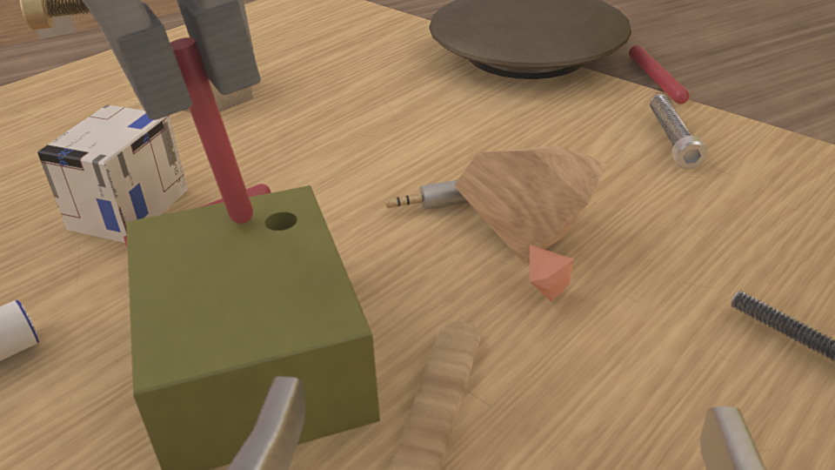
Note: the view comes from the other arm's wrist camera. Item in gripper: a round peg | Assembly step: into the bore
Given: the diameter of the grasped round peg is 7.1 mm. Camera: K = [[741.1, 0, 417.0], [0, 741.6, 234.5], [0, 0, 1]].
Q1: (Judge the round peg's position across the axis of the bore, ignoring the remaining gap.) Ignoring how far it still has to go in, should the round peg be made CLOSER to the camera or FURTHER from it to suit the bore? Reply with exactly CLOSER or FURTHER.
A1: CLOSER
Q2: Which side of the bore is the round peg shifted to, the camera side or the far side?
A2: The far side, 3.0 mm.
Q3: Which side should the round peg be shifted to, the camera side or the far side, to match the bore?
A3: The camera side, 3.0 mm.
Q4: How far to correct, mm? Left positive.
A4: -10.3 mm
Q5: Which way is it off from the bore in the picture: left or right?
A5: Left
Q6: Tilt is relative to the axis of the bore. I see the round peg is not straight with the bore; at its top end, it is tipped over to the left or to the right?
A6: It is tipped to the left.
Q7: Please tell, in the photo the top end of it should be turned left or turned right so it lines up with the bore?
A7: right
